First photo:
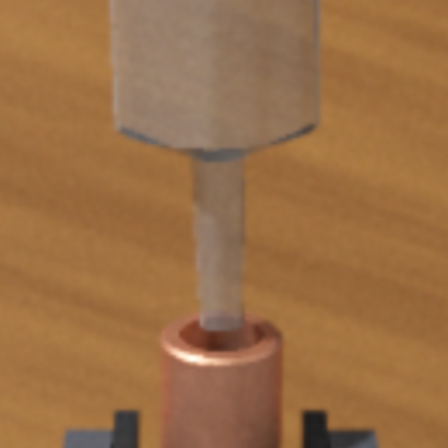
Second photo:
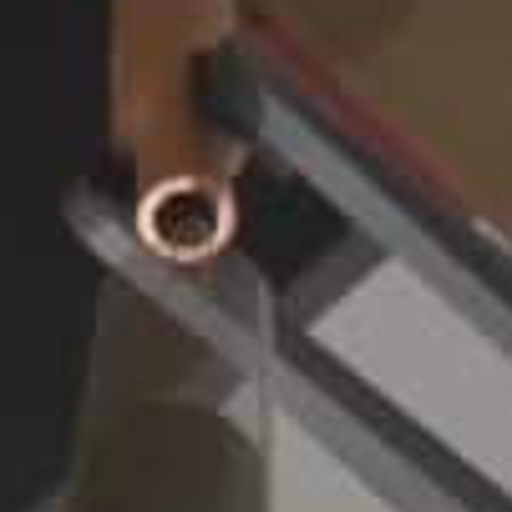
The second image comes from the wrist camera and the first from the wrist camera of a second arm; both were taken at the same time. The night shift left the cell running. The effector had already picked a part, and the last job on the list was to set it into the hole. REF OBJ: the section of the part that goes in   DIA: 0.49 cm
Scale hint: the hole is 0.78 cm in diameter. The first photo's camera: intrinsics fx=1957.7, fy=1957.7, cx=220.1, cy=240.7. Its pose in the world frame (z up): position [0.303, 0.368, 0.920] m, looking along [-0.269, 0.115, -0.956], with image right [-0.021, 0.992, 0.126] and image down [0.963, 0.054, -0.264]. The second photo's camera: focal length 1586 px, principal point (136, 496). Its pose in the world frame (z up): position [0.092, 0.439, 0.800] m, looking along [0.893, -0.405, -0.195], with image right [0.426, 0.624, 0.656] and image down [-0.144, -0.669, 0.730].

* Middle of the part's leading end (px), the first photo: (221, 323)
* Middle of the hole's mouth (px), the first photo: (221, 334)
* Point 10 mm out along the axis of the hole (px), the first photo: (222, 233)
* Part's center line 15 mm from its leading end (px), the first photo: (218, 166)
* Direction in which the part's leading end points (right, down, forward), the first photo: [0.02, 0.95, 0.31]
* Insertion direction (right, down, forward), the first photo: [0.00, 0.93, 0.37]
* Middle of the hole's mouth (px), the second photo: (185, 220)
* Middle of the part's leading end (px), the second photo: (191, 231)
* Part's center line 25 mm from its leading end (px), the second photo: (183, 340)
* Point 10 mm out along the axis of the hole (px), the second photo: (187, 262)
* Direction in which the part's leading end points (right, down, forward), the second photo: [0.06, -0.59, 0.81]
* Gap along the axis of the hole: 1.5 mm
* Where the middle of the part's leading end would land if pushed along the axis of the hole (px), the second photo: (191, 225)
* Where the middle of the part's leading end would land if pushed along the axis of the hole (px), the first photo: (221, 338)
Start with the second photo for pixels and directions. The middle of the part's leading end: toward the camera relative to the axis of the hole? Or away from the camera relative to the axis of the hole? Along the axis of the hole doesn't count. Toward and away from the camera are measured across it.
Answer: Away
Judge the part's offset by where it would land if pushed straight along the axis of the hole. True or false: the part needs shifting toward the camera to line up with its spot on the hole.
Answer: True
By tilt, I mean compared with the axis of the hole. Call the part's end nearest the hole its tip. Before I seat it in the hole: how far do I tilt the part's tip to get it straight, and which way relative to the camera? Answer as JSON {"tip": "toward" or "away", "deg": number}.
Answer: {"tip": "toward", "deg": 2.0}
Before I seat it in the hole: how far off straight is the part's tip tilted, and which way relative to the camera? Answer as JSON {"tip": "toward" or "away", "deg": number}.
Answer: {"tip": "away", "deg": 2.0}
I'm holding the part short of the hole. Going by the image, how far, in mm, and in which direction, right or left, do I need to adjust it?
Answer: 0.7 mm, left
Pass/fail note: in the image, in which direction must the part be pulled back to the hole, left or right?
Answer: Left
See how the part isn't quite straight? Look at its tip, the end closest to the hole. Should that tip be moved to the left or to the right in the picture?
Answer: Left
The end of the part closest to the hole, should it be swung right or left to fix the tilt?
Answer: It should be swung left.
